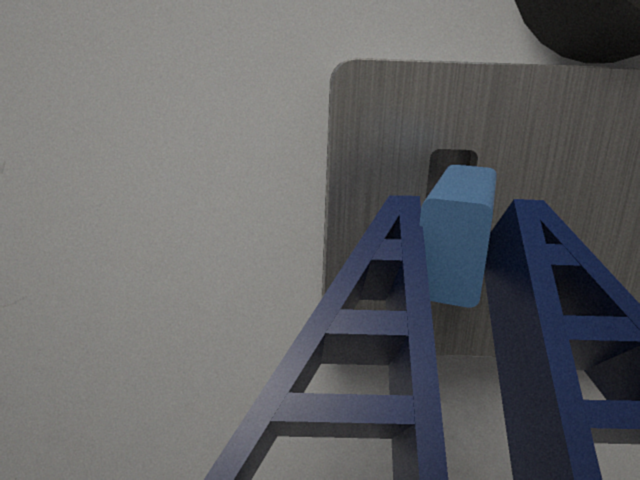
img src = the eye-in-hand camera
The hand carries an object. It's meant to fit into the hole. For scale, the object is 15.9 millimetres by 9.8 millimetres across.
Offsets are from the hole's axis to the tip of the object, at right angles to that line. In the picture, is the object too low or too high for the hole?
It's too low in the picture.
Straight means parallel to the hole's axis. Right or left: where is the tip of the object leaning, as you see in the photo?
right
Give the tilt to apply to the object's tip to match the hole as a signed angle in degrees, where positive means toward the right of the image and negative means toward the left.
-21°
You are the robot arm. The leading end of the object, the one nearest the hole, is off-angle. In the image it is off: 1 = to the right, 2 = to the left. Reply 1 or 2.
1
